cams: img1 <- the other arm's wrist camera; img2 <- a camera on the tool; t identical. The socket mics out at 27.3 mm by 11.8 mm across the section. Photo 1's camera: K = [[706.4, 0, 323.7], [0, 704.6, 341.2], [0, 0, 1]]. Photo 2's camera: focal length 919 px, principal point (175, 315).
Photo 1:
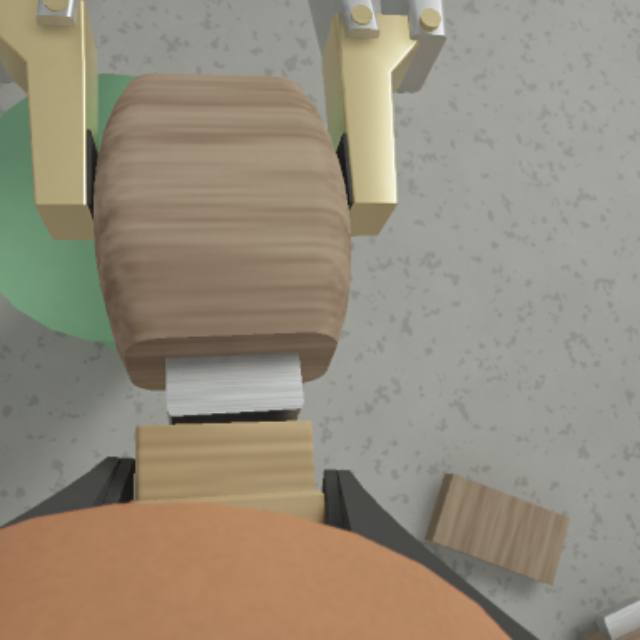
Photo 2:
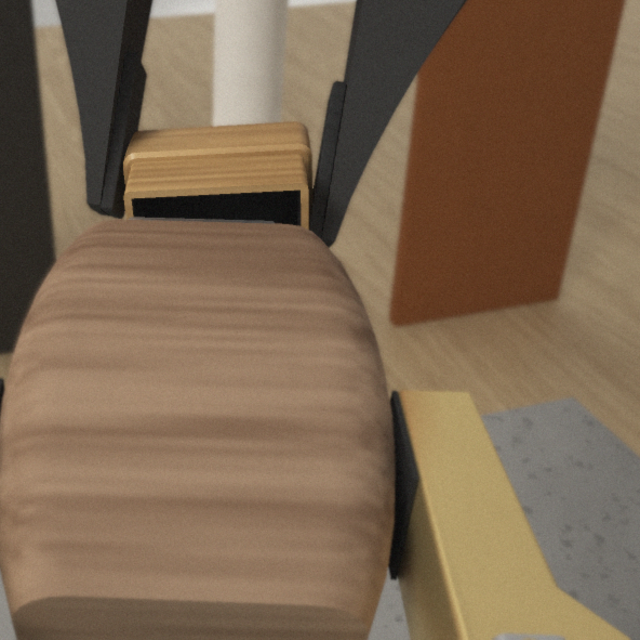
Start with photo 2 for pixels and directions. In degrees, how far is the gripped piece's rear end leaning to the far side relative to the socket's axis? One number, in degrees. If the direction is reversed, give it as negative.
13
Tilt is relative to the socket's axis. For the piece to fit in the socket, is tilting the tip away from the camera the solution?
Yes
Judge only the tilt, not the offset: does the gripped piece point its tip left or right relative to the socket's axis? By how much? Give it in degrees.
2° left
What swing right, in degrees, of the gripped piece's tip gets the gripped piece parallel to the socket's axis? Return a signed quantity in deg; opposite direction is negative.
2
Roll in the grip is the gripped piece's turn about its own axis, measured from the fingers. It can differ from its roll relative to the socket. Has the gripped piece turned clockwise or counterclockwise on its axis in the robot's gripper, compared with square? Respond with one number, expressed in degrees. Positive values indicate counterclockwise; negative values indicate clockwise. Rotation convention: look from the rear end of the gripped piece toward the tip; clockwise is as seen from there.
0
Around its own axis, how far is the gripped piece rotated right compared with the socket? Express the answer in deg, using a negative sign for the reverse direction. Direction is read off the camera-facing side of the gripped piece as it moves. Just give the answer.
6
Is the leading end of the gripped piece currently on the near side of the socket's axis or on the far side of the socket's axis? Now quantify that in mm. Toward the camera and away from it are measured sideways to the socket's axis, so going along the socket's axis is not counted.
1.5 mm to the far side
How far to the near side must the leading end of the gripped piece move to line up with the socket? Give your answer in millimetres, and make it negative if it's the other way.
1.5
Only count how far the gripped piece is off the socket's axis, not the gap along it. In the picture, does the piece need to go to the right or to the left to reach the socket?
It needs to go to the right.
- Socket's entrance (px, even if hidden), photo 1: (222, 426)
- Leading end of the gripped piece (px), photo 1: (236, 419)
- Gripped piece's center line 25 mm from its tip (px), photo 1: (227, 297)
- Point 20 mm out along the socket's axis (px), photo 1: (219, 317)
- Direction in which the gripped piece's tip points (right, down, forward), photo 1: [0.11, 0.91, -0.40]
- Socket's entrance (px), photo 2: (217, 227)
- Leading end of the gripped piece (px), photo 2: (201, 237)
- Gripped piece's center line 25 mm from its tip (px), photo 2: (197, 350)
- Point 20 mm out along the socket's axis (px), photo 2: (214, 289)
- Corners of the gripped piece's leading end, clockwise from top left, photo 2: (130, 217), (272, 220), (268, 258), (132, 254)
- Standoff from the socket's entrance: 1.3 mm
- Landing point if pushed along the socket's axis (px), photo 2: (201, 234)
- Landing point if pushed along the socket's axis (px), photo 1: (236, 426)
